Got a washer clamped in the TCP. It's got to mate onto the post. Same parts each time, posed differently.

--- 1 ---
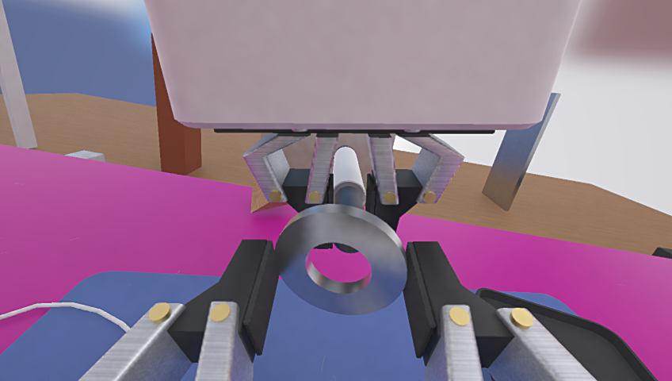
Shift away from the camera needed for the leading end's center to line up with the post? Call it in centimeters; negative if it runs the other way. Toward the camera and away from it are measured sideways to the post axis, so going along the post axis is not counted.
-0.03
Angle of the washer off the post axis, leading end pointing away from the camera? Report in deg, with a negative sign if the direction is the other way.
-8

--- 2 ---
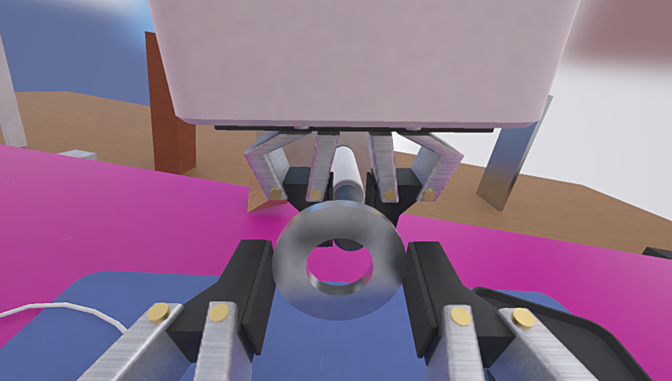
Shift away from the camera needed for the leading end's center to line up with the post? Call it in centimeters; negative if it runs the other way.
-0.09
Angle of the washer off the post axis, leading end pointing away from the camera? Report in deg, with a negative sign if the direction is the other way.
0

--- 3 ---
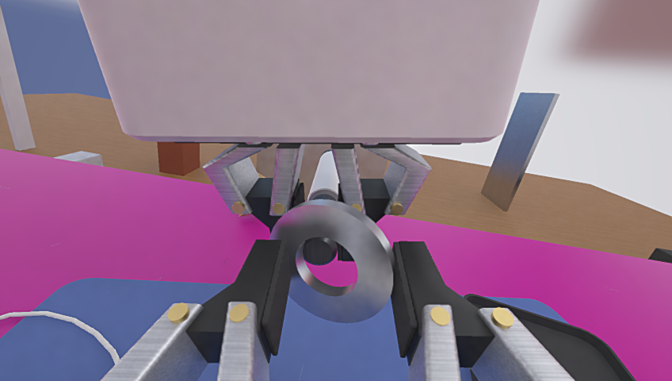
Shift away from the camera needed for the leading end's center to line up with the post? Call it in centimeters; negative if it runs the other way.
0.30

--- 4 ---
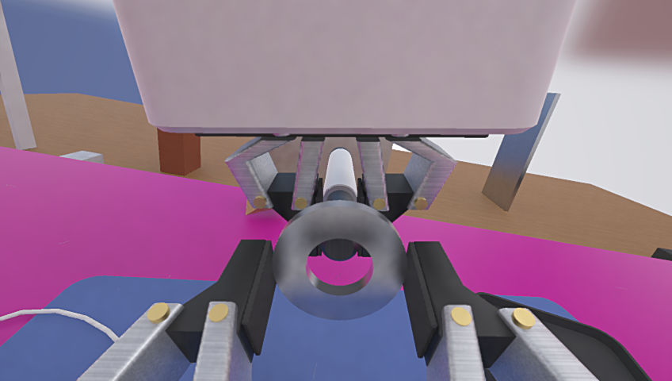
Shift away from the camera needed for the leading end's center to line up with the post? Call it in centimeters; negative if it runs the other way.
0.00
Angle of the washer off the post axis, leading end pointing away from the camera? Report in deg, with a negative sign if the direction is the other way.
0

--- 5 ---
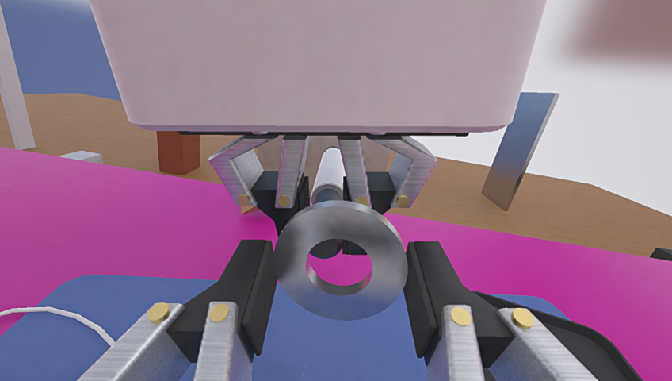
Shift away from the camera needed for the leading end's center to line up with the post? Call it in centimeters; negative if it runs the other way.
0.00
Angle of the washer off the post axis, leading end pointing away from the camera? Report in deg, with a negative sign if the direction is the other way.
-1

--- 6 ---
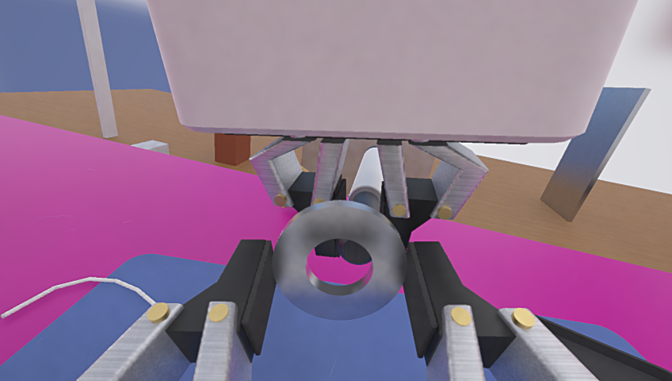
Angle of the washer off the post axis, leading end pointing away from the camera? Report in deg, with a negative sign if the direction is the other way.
3

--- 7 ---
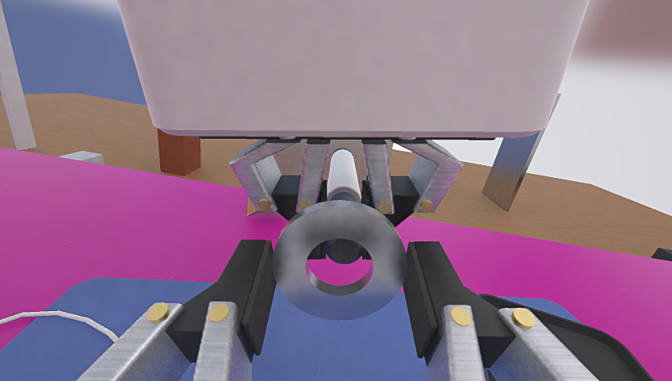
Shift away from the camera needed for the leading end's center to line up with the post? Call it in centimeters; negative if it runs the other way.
0.07
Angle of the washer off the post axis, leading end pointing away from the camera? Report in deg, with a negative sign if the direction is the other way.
0

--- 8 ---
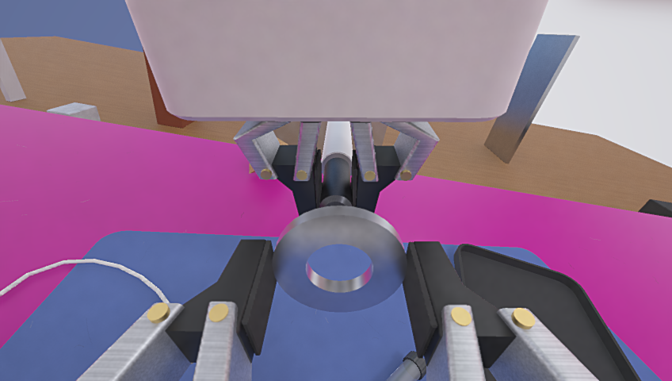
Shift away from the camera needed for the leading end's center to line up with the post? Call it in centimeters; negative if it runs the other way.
-0.02
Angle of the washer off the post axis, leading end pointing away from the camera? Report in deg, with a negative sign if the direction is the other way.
0
